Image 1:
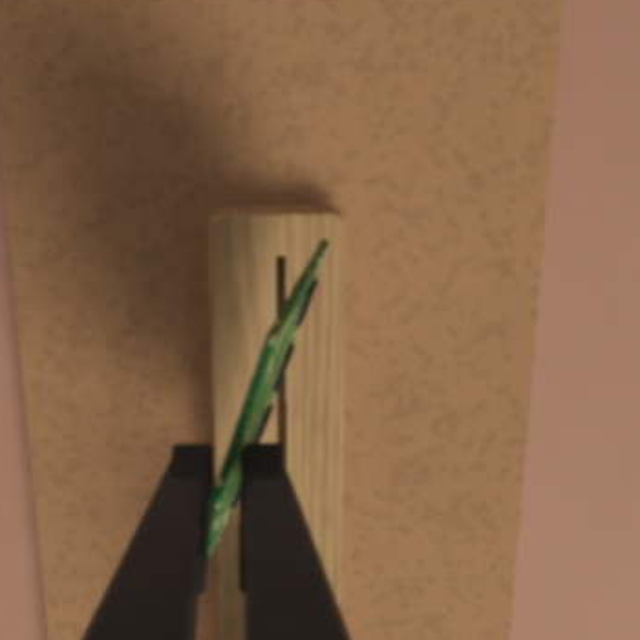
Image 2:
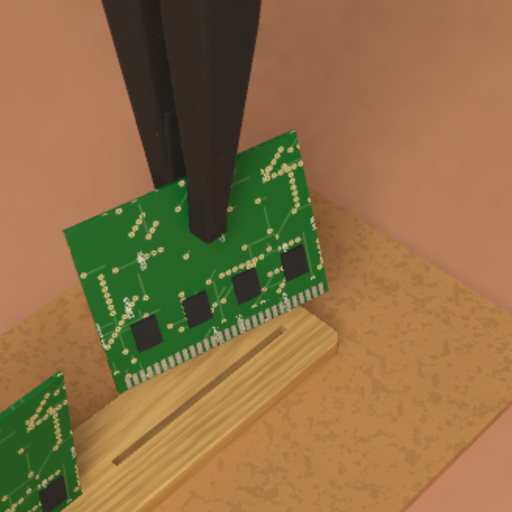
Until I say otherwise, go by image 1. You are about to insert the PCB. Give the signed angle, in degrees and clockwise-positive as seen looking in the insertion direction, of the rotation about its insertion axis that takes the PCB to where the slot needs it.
-18°
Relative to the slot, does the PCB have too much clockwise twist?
Yes.
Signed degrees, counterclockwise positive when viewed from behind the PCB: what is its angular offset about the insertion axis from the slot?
-18
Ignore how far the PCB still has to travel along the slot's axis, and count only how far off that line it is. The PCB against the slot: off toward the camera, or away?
toward the camera
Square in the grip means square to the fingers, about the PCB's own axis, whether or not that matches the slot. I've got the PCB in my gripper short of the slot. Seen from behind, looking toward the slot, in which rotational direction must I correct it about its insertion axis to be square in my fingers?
Counter-clockwise
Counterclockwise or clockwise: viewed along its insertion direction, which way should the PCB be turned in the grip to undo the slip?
It should be turned counterclockwise in the grip.
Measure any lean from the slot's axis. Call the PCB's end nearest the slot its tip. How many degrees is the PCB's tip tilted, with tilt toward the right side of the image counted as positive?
14°
